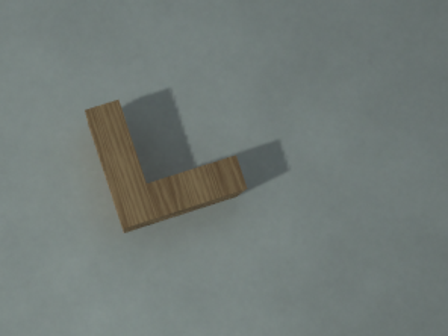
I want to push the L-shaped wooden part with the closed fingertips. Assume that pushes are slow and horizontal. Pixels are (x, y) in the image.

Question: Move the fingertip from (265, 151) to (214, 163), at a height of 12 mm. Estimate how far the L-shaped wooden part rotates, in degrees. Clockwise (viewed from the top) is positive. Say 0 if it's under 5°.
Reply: 0
